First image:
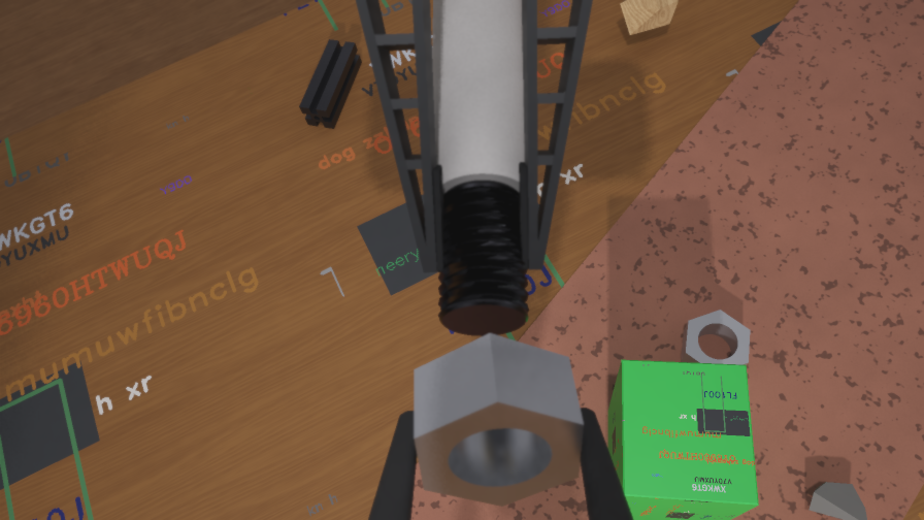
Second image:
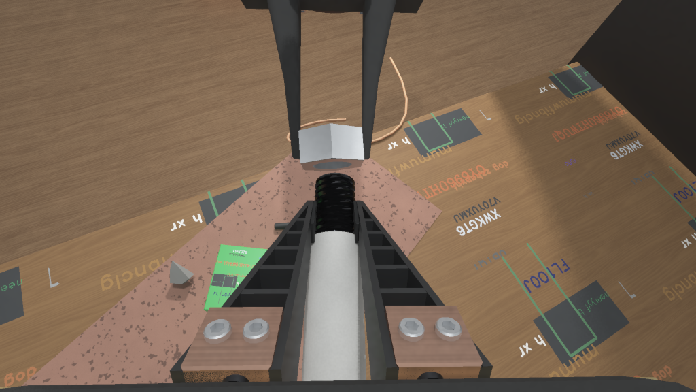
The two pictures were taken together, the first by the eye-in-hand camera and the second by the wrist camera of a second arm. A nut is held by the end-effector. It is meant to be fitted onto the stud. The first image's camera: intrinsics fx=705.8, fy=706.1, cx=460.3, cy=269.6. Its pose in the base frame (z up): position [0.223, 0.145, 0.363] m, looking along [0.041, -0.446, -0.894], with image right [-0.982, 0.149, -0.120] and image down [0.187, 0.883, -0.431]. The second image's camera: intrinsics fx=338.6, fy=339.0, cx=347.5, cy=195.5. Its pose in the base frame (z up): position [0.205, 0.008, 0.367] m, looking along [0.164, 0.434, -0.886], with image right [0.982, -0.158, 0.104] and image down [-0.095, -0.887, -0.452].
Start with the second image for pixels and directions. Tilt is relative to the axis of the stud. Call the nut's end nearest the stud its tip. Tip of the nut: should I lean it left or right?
Left.
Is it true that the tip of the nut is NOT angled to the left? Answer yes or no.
yes
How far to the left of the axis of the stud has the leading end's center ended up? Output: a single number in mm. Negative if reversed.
1.5
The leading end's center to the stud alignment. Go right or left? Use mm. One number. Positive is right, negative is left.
1.5
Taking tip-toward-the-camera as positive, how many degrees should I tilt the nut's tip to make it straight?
21.5 degrees
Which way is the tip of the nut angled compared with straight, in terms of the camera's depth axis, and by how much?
Away from the camera, 21.5°
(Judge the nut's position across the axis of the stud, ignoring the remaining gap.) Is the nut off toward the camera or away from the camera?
away from the camera
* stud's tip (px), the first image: (483, 321)
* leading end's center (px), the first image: (492, 390)
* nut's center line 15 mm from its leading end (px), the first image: (499, 450)
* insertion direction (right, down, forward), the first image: [0.00, -0.90, 0.44]
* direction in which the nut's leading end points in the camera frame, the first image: [-0.05, -0.67, 0.74]
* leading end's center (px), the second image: (332, 165)
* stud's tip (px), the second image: (335, 182)
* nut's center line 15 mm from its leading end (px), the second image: (330, 137)
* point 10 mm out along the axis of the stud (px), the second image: (335, 164)
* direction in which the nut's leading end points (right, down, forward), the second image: [0.07, 0.99, -0.09]
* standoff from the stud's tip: 13.4 mm
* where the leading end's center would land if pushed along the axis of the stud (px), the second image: (332, 188)
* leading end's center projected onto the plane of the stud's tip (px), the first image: (491, 331)
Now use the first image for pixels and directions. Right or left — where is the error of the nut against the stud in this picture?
Right
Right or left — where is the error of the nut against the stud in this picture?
Right
